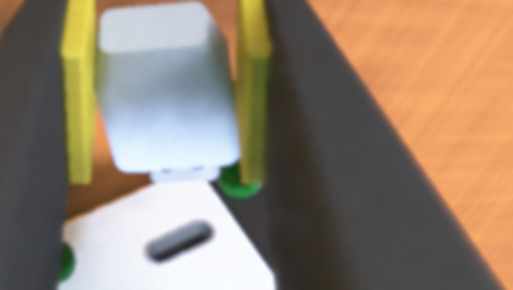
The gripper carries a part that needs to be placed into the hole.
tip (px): (185, 174)
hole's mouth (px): (179, 242)
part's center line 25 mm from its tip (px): (156, 46)
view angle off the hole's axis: 33°
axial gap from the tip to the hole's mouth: 8.8 mm
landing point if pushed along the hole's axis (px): (184, 216)
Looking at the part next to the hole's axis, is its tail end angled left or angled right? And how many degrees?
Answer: left, 7°
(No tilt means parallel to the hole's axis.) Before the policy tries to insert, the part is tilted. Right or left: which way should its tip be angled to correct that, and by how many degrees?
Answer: Left, 7 degrees
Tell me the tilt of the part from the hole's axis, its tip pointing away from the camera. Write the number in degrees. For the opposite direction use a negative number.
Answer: 4
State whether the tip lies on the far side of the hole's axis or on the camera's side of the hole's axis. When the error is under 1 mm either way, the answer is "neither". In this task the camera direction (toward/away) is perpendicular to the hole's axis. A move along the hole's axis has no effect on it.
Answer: far side
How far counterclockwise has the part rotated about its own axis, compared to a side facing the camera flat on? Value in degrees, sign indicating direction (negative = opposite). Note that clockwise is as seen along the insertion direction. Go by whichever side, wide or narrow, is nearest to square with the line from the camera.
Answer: -10
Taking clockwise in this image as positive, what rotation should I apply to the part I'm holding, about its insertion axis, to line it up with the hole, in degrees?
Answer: -29°
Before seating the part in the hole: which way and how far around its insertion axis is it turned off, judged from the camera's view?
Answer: clockwise 29°
